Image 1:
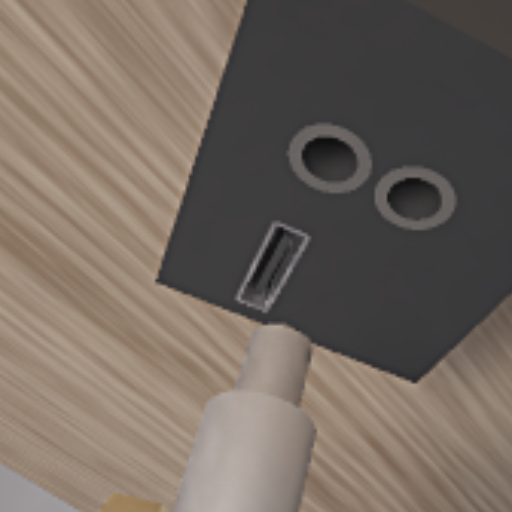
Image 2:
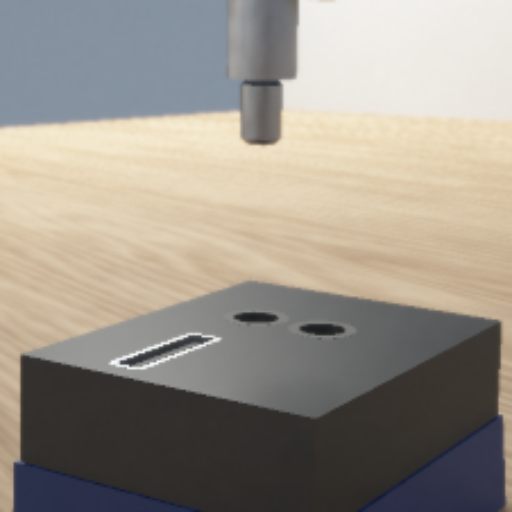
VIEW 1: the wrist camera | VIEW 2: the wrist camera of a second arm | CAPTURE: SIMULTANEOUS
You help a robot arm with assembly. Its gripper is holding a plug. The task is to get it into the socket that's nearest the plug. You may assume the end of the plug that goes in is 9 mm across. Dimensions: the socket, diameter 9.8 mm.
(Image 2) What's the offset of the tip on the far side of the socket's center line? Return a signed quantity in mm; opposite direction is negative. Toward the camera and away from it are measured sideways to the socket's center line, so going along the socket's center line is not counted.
0
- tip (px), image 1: (283, 336)
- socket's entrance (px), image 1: (329, 160)
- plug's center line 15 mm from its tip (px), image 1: (259, 428)
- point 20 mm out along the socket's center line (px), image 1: (307, 246)
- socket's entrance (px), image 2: (256, 317)
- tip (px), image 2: (260, 143)
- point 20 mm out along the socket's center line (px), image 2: (258, 226)
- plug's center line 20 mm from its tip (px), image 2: (262, 49)
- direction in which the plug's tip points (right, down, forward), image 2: [-0.02, 0.99, 0.12]
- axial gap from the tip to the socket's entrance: 38 mm
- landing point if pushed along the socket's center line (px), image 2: (256, 317)
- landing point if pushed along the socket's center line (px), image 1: (330, 159)
